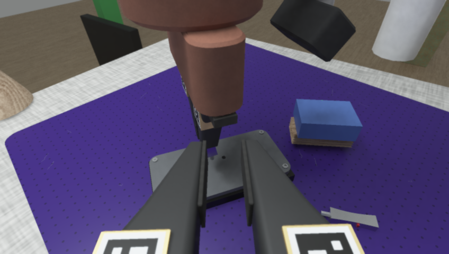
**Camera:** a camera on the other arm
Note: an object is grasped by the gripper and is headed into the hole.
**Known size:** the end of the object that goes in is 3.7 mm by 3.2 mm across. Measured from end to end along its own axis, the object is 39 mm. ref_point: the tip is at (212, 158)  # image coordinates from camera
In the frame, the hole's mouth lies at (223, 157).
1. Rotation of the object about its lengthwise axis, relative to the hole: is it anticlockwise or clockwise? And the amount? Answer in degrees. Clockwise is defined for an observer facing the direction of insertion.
Unclear from this view: probably between 55 degrees clockwise and 21 degrees anticlockwise. I'd look again from closer, or from another side.
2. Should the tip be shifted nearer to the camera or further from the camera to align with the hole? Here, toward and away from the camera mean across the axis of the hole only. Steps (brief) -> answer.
Tip at (212, 158), hole at (223, 157)
Gap along the axis ≈ 10.9 mm
Pushed straight in, it lands at (212, 166)
Its miss has a component of 8.9 px nearer to the camera
Scale that way ≈ 0.86 px/mm
Offset = 8.9 / 0.86 = 10.3 mm
Answer: further
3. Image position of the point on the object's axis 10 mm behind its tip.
(210, 150)
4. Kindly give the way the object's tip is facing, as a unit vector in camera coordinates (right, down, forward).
[0.10, 0.75, 0.66]
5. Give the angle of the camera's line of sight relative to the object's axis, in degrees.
42 degrees
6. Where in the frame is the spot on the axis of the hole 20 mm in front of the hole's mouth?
(223, 141)
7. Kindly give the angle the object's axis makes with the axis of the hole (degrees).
5 degrees
